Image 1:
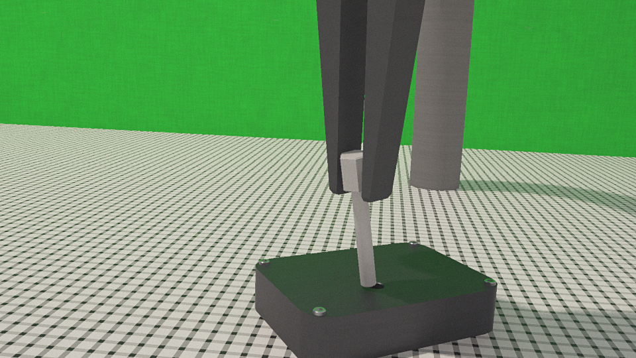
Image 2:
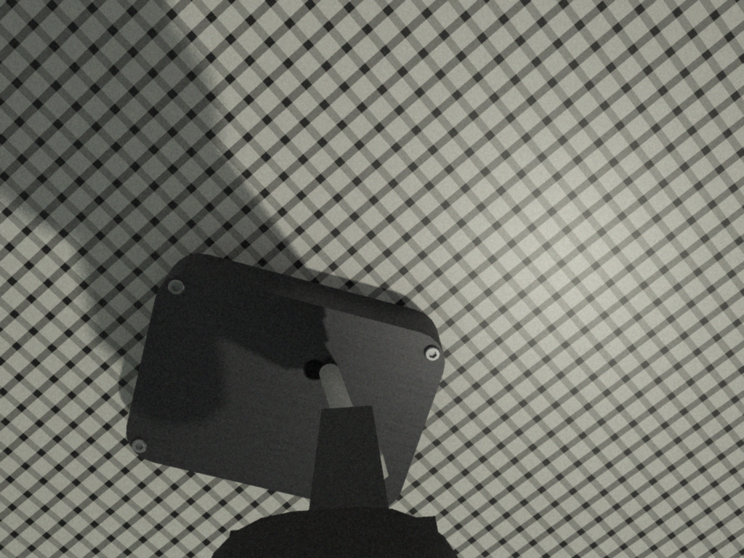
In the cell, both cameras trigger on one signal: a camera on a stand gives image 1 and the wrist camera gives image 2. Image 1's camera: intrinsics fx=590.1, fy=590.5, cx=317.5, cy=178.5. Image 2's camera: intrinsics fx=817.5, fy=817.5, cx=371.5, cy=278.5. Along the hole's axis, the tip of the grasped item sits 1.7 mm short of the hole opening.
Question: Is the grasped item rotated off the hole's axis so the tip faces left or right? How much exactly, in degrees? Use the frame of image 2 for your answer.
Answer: Left, 10 degrees
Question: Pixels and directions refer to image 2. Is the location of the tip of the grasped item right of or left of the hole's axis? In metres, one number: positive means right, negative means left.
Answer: 0.004
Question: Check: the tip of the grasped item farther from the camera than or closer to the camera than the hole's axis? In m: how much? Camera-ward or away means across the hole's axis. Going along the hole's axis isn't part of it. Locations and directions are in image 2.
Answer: 0.000 m
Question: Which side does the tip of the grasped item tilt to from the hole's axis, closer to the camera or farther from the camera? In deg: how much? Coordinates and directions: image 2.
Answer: Closer, 1 degree
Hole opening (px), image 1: (375, 285)
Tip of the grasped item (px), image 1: (368, 284)
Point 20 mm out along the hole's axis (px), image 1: (378, 239)
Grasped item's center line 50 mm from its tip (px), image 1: (356, 166)
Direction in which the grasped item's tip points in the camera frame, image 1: [0.11, 0.95, 0.29]
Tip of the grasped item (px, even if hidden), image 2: (329, 372)
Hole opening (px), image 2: (314, 370)
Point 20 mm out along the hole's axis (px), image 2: (312, 399)
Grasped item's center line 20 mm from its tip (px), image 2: (340, 403)
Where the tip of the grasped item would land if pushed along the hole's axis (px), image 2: (329, 369)
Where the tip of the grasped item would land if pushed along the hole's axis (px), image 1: (368, 288)
